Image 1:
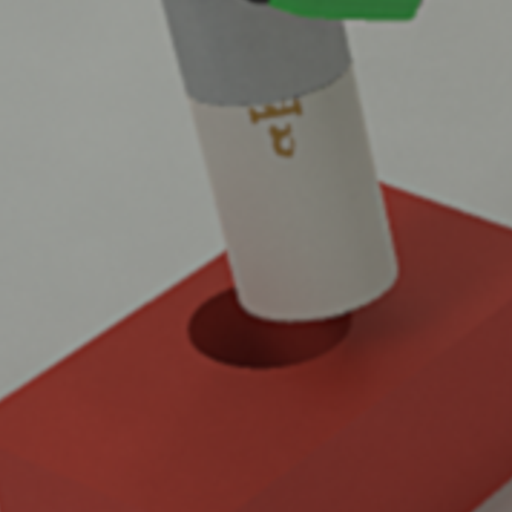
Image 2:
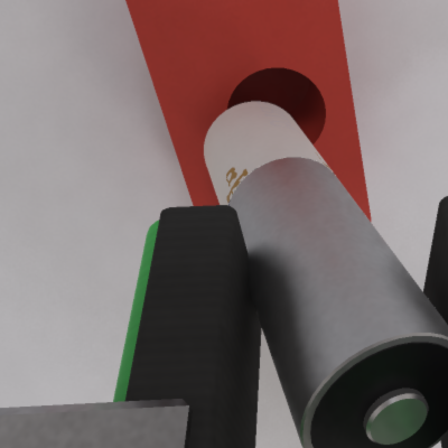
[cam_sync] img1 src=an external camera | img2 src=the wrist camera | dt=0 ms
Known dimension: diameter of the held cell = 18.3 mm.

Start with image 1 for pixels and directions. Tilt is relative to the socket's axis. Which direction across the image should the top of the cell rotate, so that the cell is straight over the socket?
Right
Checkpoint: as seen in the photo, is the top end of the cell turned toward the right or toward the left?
left
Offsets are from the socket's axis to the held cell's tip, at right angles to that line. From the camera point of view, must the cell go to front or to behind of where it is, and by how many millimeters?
To behind, 1.7 mm
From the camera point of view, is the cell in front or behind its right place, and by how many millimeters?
In front, 1.7 mm
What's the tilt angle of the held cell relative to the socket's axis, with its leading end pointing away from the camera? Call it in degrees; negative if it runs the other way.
-7
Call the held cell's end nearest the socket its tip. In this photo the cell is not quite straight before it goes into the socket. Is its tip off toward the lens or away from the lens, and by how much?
Toward the lens, 7°
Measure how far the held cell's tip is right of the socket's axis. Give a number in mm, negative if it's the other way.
6.2
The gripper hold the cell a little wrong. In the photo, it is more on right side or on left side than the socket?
Right side
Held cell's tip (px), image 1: x=319, y=285
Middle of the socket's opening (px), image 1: x=270, y=323
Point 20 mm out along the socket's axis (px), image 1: x=247, y=167
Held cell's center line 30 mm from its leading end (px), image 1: x=258, y=29
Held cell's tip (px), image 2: x=253, y=147
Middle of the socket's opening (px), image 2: x=277, y=115
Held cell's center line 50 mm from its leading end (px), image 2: x=341, y=314
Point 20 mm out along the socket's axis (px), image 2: x=287, y=160
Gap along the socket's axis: 5.3 mm
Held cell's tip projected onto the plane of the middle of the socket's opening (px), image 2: x=252, y=136
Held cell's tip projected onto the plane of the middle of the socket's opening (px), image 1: x=324, y=325
